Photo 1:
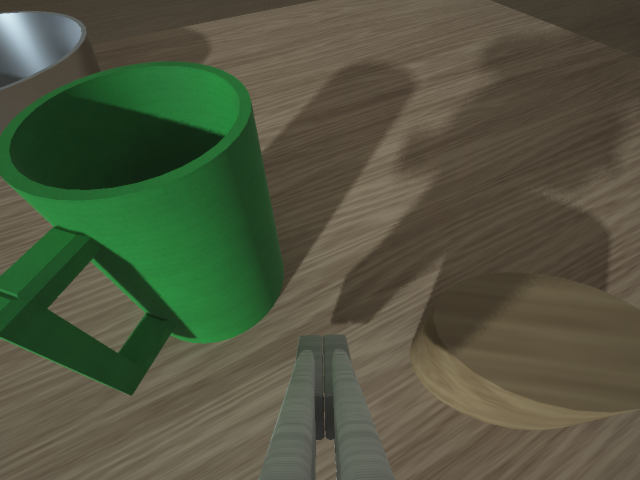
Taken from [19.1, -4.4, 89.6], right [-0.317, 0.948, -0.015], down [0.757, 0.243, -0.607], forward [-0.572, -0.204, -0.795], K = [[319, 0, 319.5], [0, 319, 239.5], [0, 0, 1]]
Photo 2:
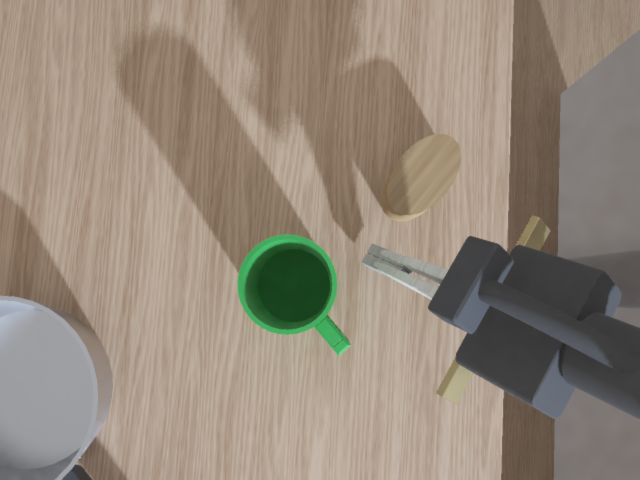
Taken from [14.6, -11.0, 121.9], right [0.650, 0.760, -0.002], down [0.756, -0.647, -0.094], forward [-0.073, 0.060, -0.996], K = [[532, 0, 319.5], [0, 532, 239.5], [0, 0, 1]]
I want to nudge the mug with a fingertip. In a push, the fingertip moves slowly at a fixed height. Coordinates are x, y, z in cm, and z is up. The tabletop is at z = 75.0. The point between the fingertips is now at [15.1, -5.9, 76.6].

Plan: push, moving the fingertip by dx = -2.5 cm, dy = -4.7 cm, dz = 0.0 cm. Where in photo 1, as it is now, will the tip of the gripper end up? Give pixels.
[245, 270]

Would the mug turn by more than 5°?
Yes.
